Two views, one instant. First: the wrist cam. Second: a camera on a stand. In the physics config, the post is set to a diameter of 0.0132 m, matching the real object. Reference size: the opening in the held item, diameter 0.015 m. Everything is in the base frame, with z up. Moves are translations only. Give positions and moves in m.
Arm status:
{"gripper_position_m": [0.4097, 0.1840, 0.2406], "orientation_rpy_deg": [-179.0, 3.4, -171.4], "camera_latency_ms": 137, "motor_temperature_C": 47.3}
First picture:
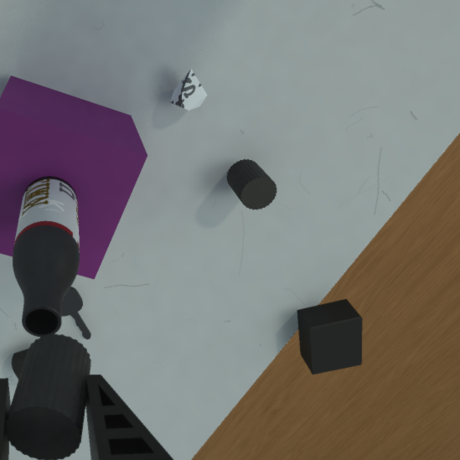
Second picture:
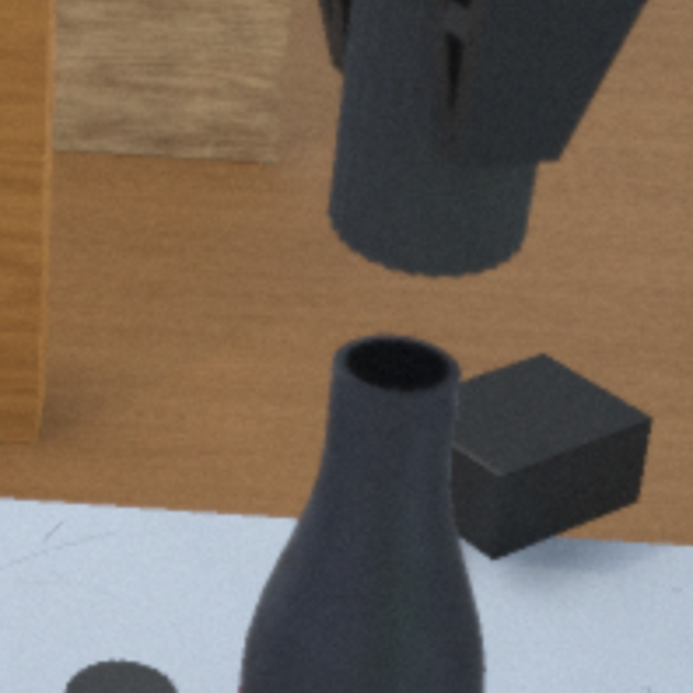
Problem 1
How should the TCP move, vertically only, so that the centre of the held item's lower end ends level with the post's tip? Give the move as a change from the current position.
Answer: [0.0000, 0.0000, -0.0131]
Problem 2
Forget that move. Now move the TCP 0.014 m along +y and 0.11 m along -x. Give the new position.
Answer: [0.2997, 0.1980, 0.2406]
